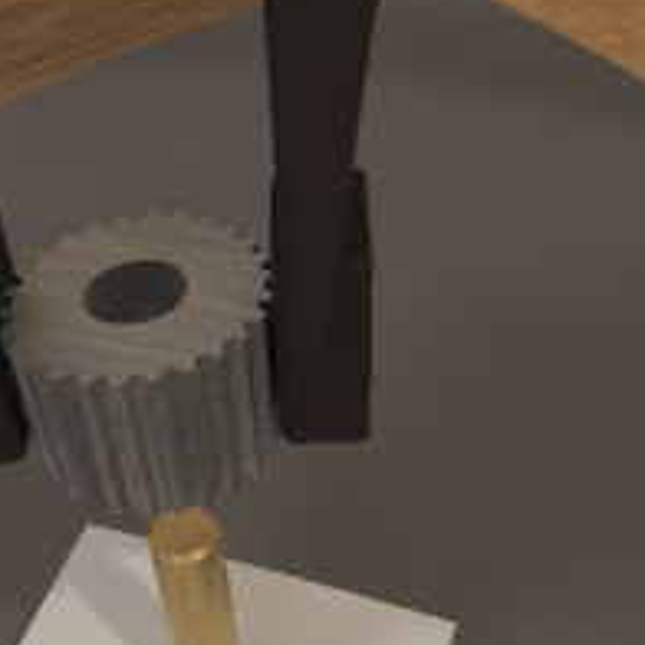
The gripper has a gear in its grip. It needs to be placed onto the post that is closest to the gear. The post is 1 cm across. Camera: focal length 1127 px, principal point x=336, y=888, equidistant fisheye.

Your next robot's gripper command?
It's lined up and straight, so slide it straight on.
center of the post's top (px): x=182, y=530
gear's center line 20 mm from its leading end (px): x=136, y=296
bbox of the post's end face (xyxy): [151, 506, 214, 555]
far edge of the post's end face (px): x=178, y=507
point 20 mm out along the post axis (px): x=162, y=429
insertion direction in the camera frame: [0.01, 0.34, 0.94]
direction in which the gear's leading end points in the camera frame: [0.01, 0.35, 0.94]
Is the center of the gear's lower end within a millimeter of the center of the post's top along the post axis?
no
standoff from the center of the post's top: 21.0 mm
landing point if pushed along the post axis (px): x=182, y=530
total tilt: 0°
